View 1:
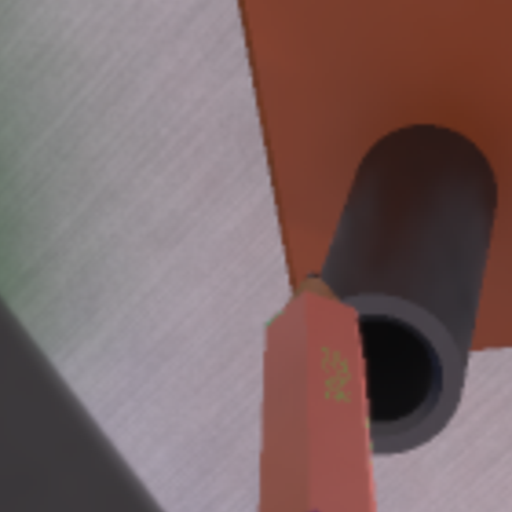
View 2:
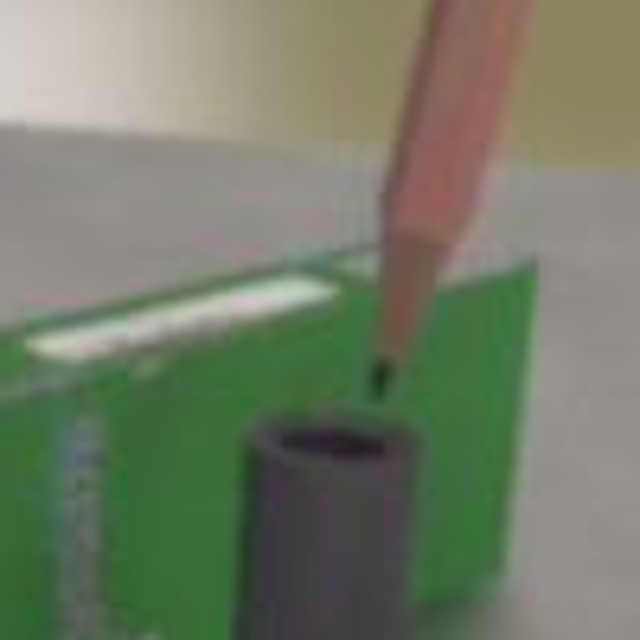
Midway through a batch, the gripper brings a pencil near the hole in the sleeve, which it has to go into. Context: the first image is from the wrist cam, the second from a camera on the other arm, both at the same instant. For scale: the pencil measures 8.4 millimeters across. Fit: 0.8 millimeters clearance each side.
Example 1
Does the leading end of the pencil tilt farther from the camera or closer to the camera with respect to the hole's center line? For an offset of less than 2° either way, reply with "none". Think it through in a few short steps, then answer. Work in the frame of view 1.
If it were straight, the pencil would be seen about 23° from end-on
It's seen about 17° from end-on
Its back end leans 23 - 17 = 6° closer to the camera, so its leading end points farther from the camera
So: farther
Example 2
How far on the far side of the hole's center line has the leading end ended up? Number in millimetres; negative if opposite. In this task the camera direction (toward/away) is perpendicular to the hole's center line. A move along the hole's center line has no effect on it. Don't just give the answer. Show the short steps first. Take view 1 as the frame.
View 1: leading end at (312, 276), hole at (376, 376)
View 2: leading end at (375, 401), hole at (334, 436)
Let g be the gap along the axis, d the offset away from view 1's camera, and s the offset to the right in view 1
s ≈ -8.1 mm
In view 1 it looks -7.0 mm out along the axis: 0.43 g + 0.9 d + 0.04 s = -7.0
In view 2 it looks 3.5 mm out along the axis: 0.95 g - 0.13 d - 0.29 s = 3.5
Solving: g = 0.2 mm, d = -7.5 mm
So: -7.5
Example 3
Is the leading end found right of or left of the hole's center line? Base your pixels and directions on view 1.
left
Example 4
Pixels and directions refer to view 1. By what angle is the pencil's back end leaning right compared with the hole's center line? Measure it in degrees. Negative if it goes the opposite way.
7
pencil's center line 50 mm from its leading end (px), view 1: (318, 498)
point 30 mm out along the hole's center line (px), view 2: (362, 94)
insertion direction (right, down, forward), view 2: [-0.05, 0.91, 0.41]
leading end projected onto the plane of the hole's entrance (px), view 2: (375, 403)
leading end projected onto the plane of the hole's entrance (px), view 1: (312, 275)
